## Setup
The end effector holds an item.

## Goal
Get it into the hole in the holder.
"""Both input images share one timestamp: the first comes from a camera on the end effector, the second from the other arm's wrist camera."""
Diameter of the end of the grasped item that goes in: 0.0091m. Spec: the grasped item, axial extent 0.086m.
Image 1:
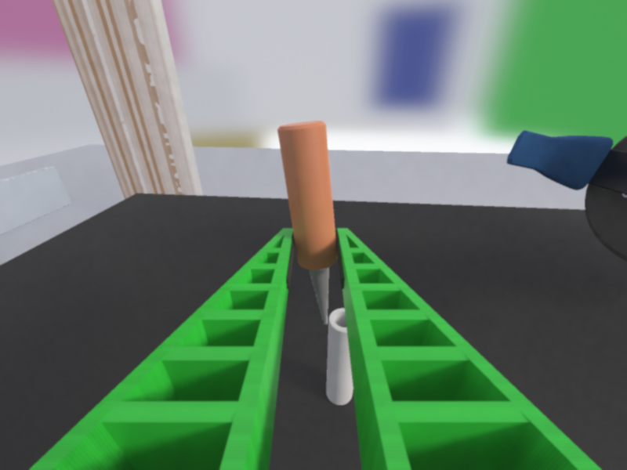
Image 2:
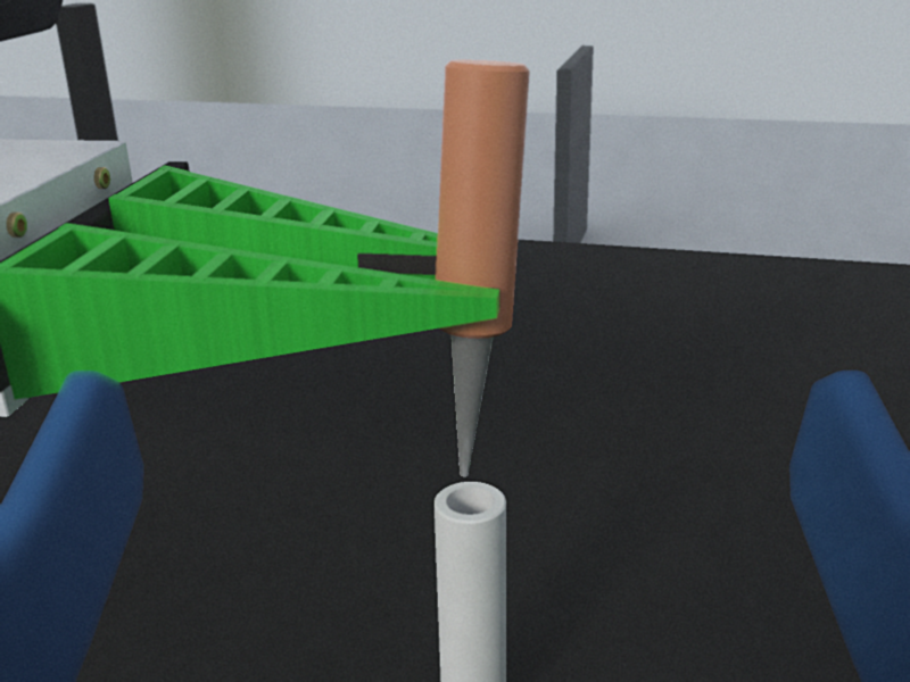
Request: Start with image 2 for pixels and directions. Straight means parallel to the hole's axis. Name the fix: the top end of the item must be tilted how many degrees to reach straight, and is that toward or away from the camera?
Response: 6 degrees toward the camera
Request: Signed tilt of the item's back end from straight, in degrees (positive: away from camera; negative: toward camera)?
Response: +6°
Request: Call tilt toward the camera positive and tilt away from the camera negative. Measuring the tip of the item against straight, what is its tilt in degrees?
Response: +6°
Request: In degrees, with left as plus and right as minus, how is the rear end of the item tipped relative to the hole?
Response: -4°
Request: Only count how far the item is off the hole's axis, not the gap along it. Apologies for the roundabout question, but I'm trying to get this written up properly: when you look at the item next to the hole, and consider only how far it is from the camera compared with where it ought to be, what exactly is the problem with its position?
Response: It's too far from the camera
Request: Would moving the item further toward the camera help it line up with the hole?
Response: Yes
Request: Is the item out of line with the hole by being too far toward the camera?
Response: No
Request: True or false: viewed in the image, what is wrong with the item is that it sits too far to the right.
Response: False
